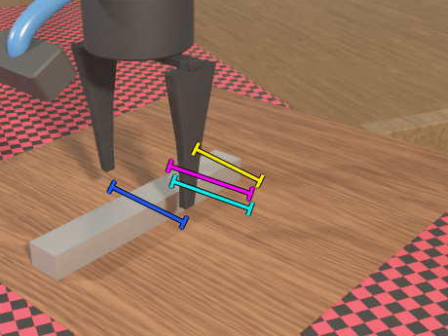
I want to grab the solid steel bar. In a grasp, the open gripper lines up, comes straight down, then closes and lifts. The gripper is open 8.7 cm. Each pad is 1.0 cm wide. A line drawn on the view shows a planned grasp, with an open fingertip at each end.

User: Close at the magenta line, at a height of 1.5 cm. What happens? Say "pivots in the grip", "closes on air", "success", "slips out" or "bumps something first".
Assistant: pivots in the grip
